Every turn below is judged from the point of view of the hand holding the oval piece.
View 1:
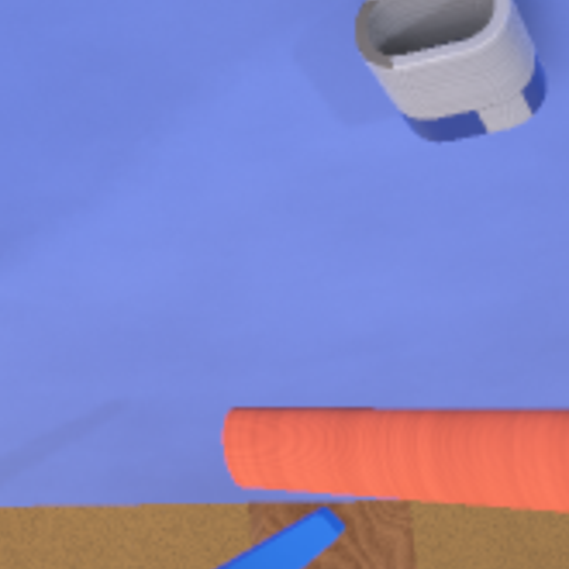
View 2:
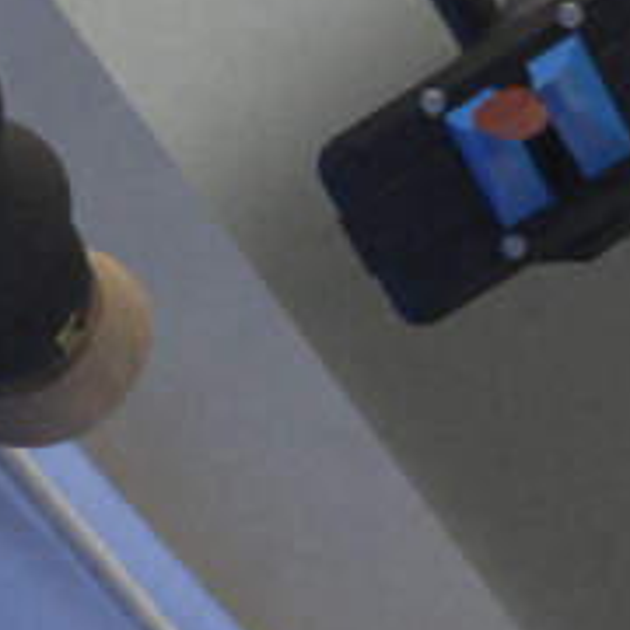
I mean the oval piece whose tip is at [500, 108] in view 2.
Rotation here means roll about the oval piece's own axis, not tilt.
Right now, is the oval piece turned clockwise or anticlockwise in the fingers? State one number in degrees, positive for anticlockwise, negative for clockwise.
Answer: 7
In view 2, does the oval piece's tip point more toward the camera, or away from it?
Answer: toward
